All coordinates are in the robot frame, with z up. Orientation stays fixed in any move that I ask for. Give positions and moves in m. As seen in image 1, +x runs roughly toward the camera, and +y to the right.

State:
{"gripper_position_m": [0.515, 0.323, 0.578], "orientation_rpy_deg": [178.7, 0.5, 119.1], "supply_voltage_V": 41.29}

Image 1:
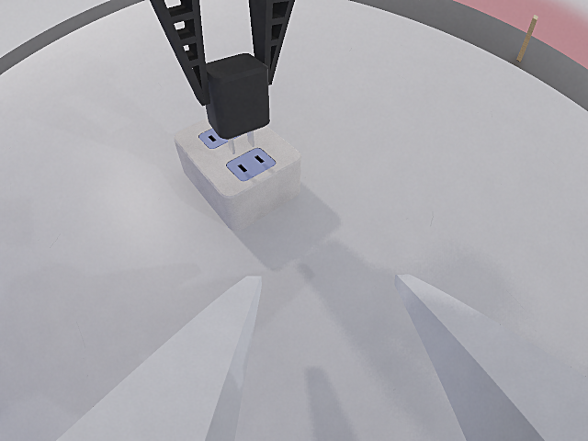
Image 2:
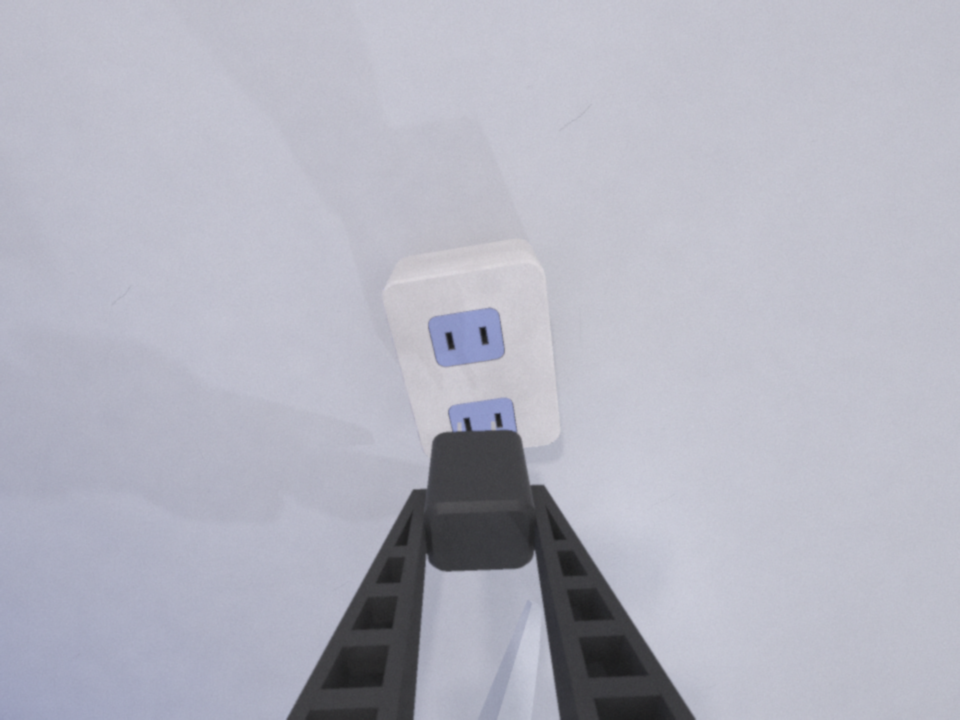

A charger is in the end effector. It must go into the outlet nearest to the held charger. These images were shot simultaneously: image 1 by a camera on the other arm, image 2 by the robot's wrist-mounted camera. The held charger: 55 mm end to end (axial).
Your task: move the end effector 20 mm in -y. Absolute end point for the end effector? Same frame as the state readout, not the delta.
[0.515, 0.303, 0.578]
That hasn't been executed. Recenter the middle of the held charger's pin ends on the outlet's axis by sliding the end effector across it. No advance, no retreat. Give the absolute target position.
[0.518, 0.328, 0.578]
